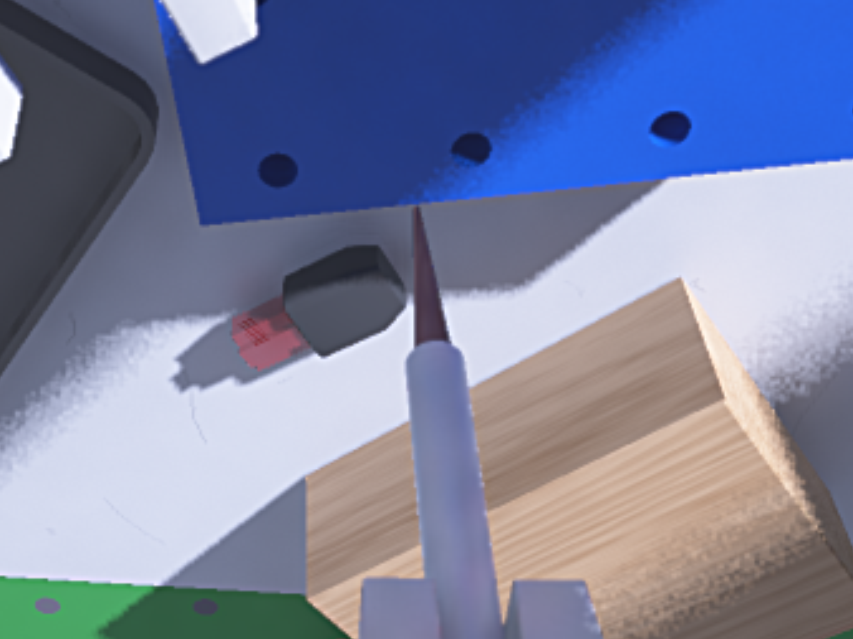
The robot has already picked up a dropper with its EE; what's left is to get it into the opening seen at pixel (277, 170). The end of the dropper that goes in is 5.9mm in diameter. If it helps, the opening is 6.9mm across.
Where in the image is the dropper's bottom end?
(416, 208)

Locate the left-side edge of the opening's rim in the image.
(258, 171)

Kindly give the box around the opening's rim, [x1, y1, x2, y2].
[258, 153, 297, 187]

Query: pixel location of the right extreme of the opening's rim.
(297, 169)

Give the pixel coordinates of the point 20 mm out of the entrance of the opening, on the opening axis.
(276, 237)

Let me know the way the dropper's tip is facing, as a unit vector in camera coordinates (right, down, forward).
[0.01, -0.68, 0.73]

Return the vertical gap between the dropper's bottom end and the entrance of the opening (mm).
8.5 mm

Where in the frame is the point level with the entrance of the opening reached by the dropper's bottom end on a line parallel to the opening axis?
(413, 181)

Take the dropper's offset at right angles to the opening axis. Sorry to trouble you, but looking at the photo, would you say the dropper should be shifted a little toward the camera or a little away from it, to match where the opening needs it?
toward

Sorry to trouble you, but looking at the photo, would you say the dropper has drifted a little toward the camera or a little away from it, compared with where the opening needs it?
away

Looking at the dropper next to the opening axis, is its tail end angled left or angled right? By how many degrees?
0°
